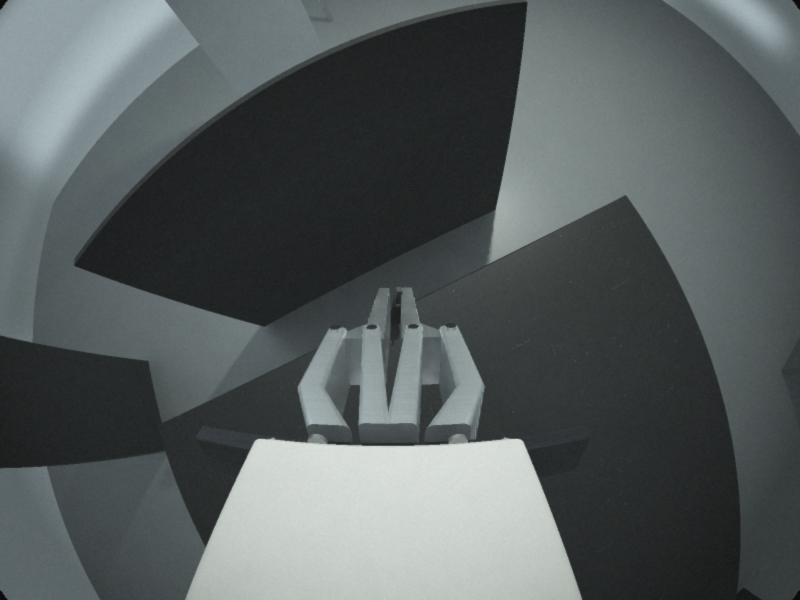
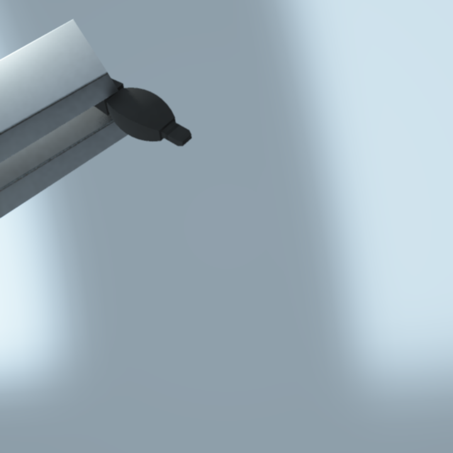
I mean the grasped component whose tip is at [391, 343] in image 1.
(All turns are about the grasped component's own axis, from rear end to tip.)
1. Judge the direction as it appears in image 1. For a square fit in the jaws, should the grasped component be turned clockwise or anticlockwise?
Clockwise
